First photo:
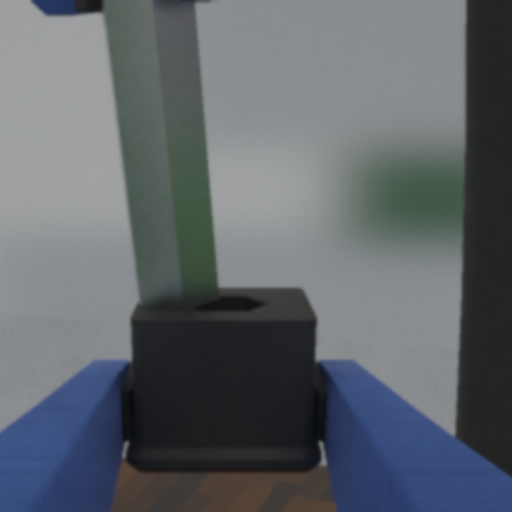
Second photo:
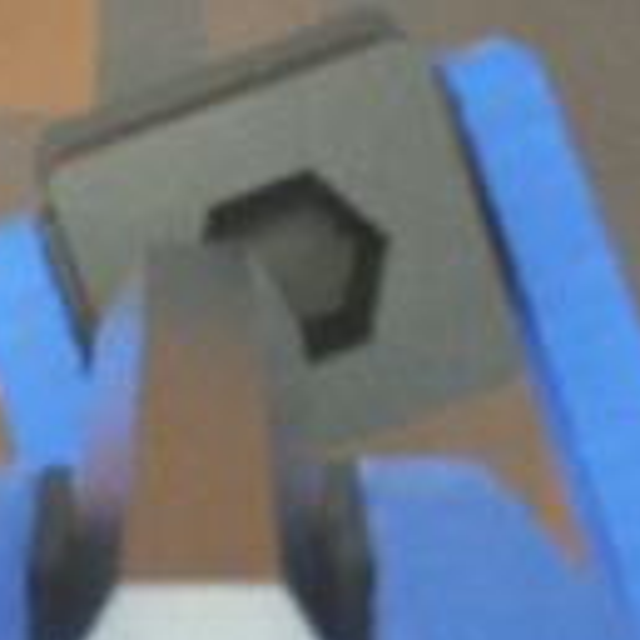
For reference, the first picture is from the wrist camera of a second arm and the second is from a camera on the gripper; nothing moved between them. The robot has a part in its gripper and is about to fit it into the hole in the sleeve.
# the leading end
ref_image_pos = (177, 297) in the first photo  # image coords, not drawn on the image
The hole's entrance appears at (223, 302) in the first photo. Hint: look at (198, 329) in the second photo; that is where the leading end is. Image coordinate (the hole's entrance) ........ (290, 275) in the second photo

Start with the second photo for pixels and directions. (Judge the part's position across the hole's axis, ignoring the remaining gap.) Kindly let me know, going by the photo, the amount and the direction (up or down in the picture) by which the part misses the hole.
Down, 3.6 mm
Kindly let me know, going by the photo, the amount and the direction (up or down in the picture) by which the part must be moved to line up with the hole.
Up, 3.6 mm
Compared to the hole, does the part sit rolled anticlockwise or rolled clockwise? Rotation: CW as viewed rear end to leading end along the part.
clockwise
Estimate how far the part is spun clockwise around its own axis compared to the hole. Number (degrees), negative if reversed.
+20
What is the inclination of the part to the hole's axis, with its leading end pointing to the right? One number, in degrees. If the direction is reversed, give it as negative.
+2
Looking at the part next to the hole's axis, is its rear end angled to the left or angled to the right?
left
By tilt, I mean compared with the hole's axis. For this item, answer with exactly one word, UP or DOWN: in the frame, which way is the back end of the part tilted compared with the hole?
DOWN
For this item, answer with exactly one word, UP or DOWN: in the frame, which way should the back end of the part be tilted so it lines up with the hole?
UP
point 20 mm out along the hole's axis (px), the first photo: (223, 172)
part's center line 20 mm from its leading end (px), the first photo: (164, 168)
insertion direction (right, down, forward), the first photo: [0.00, 0.95, 0.31]
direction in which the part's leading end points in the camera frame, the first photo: [0.08, 0.92, 0.39]
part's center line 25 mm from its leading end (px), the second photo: (199, 434)
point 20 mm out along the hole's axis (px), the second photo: (315, 315)
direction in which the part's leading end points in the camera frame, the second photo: [-0.01, -0.34, 0.94]
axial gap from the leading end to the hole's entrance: 1.0 mm
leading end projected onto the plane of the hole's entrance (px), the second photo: (197, 327)
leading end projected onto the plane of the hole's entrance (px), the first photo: (177, 303)
